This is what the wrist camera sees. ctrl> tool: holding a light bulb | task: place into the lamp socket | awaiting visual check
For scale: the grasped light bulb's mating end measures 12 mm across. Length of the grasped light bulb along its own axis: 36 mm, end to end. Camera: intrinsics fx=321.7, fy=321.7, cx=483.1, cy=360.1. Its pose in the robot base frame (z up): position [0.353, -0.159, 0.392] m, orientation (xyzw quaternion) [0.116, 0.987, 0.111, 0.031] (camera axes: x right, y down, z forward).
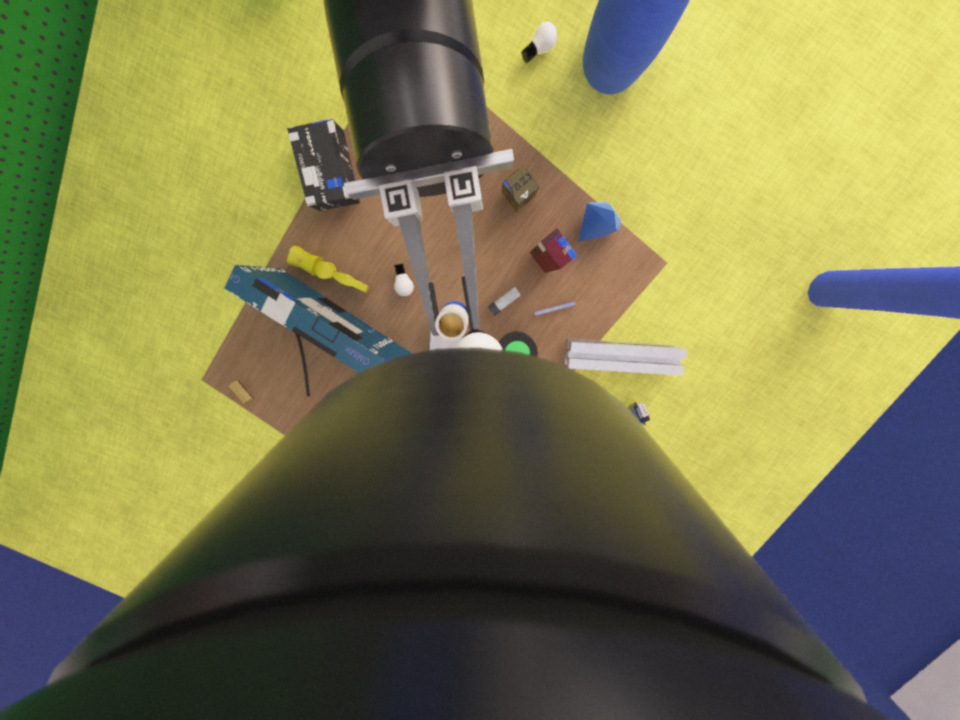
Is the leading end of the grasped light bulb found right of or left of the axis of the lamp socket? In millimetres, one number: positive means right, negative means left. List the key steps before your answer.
Leading end at [476, 340], lamp socket at [451, 325]
Gap along the axis ≈ 8.4 mm
Pushed straight in, it lands at [476, 335]
Its miss has a component of 26.7 px right
Scale that way ≈ 1.93 px/mm
Offset = 26.7 / 1.93 = 13.8 mm
=> +13.8
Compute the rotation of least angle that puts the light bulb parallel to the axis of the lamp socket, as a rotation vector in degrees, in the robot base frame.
[1, 3, 0]
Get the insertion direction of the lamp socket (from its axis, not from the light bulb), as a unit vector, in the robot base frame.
[0.00, -0.15, -0.99]
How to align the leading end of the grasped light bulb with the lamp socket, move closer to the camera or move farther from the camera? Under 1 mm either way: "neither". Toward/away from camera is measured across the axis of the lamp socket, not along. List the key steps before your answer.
Leading end at [476, 340], lamp socket at [451, 325]
Gap along the axis ≈ 8.4 mm
Pushed straight in, it lands at [476, 335]
Its miss has a component of 4.6 px farther from the camera
Scale that way ≈ 1.85 px/mm
Offset = 4.6 / 1.85 = 2.5 mm
=> Closer
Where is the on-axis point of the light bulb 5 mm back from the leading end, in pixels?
[476, 343]
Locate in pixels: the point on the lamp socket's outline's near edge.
[453, 312]
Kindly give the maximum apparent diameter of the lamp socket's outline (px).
26
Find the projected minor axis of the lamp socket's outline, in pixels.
25
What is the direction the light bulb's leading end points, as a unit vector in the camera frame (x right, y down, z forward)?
[-0.06, -0.37, 0.93]
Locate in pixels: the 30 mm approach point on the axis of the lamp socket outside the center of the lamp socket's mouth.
[444, 343]
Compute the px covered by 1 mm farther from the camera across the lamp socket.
1.9
